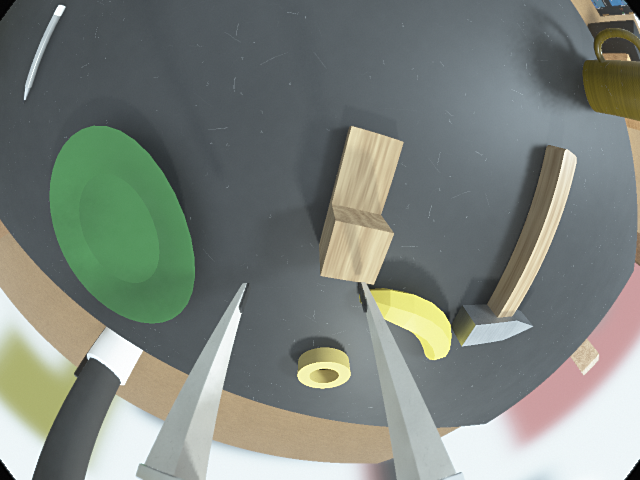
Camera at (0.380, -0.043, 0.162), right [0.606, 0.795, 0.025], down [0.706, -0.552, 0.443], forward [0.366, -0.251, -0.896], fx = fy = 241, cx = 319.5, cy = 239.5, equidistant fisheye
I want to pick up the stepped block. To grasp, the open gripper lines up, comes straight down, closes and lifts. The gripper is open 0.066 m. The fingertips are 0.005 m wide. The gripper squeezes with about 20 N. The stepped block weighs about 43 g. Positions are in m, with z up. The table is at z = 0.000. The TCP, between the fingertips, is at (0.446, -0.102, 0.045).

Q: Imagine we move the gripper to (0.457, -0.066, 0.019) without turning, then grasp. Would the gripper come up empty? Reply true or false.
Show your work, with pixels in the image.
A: Open fingertips: (307, 246) and (402, 245)
Their height above the table: 0.019 m
Way in: clear.
The fingers overlap it by 0.021 m from their tips.
Width at the pads: 0.036 m
Once gripped, the pads press on it about 10° from head-on.
Weight: about 43 g
Center of mass: (355, 222), 0.017 m horizontally from the middle of where it's gripped
The pads can hold that.
Answer: false
